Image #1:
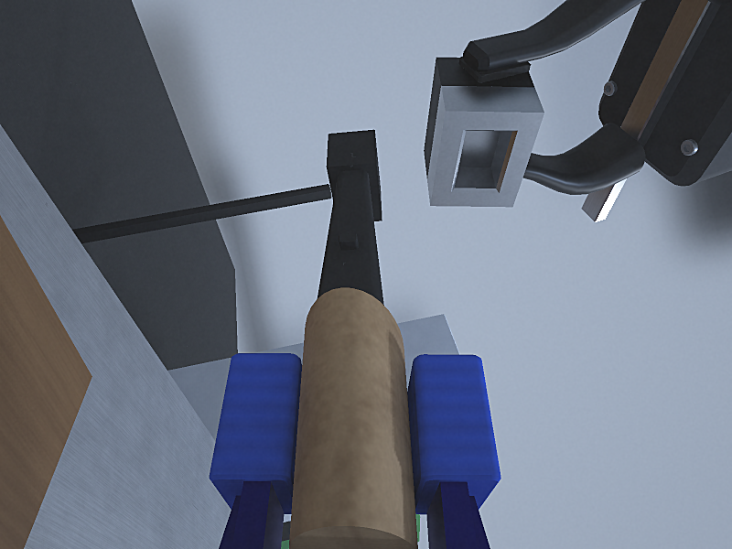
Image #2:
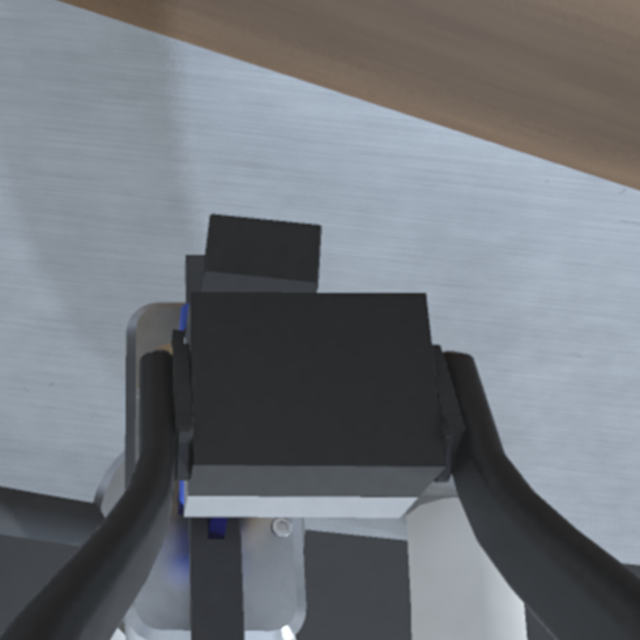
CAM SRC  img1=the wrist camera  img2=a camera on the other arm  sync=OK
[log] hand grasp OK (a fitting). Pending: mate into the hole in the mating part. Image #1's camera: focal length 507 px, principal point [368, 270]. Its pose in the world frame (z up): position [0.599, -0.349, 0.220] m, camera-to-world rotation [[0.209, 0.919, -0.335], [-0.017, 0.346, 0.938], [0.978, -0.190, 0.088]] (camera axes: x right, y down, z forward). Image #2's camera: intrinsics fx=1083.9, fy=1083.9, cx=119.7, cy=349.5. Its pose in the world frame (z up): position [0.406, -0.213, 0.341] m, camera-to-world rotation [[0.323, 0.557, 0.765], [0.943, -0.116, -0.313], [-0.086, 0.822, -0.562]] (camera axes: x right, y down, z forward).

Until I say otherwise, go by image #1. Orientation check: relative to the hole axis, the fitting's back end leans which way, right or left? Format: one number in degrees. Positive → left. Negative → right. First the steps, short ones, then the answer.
Leading end at [355, 160]
50 mm back along its center line: [356, 337]
If it were straight, that would be at [352, 337]
The difference has a component of 3.3 px right
At about 5.46 px/mm, that's 3.3 / 5.46 = 0.6 mm
Its back end leans asin(0.6 / 50) = 1° that way, so its leading end points left
Final answer: -1
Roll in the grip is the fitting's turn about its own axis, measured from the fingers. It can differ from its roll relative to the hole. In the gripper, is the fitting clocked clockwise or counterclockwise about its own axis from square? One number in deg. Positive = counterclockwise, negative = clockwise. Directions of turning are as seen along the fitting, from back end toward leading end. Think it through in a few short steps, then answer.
Across its leading end, its midline runs from [334, 162] to [376, 158]
Square in the fingers, that would run from [334, 160] to [376, 160]
So it's rolled about 7° counterclockwise
Final answer: 7
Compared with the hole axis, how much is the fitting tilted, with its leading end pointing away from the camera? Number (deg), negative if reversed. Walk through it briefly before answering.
If it were straight, the fitting would be seen about 39° from end-on
It's seen about 39° from end-on
Its back end leans 39 - 39 = 0°
Final answer: 0
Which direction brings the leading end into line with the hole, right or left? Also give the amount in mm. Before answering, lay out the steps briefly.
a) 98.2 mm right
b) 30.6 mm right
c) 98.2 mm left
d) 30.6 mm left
Leading end at [355, 160], hole at [482, 163]
Gap along the axis ≈ 1.9 mm
Pushed straight in, it lands at [355, 155]
Its miss has a component of 124.9 px left
Scale that way ≈ 4.08 px/mm
Offset = 124.9 / 4.08 = 30.6 mm
Final answer: b
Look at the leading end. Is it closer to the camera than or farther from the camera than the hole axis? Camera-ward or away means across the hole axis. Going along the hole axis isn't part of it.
closer
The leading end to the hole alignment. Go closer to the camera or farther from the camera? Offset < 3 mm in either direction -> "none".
farther
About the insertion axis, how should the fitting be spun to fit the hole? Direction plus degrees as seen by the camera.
CW 7°
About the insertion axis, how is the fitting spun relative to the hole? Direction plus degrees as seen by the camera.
CCW 7°
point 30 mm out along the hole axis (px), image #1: [503, 254]
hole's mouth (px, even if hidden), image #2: [287, 438]
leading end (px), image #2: [263, 247]
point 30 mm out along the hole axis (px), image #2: [264, 495]
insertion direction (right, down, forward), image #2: [-0.01, -0.39, -0.92]
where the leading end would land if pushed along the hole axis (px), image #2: [265, 241]
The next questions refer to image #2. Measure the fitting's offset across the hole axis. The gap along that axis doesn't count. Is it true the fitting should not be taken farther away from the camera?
Yes
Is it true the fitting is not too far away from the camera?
No
